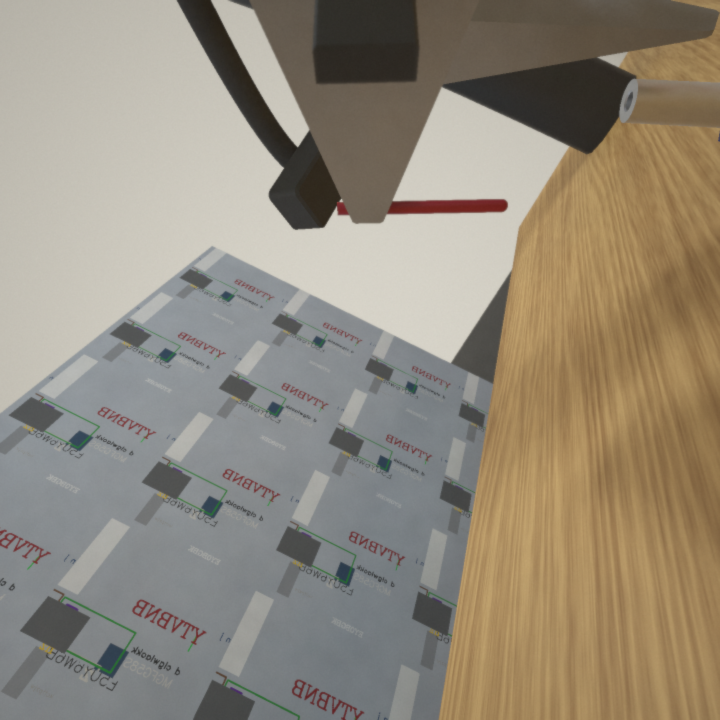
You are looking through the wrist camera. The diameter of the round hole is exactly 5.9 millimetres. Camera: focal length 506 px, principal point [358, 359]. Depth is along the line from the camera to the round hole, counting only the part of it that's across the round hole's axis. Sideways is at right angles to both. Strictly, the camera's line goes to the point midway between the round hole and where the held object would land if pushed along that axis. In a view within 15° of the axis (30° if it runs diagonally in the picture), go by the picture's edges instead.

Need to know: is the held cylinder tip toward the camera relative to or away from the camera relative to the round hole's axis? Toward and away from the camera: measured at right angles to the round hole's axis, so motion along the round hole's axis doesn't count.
Toward
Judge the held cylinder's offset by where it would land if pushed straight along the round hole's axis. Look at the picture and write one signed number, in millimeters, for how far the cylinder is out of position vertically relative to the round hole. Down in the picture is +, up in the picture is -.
+35 mm
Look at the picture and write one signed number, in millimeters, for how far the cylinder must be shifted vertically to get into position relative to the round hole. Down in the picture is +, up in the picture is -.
-35 mm
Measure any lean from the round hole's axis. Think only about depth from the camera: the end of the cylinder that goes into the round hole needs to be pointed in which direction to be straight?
Toward the camera
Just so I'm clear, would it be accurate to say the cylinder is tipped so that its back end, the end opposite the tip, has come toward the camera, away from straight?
Yes
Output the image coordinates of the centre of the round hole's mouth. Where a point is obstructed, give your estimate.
[628, 101]
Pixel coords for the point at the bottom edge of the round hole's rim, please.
[626, 110]
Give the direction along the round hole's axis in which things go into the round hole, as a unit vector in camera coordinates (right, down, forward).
[0.99, 0.09, -0.07]
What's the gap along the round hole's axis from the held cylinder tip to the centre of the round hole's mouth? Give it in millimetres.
39 mm
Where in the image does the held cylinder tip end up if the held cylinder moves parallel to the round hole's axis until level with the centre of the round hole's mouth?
[626, 213]
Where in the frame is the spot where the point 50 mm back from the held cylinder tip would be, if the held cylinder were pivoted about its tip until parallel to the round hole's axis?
[360, 195]
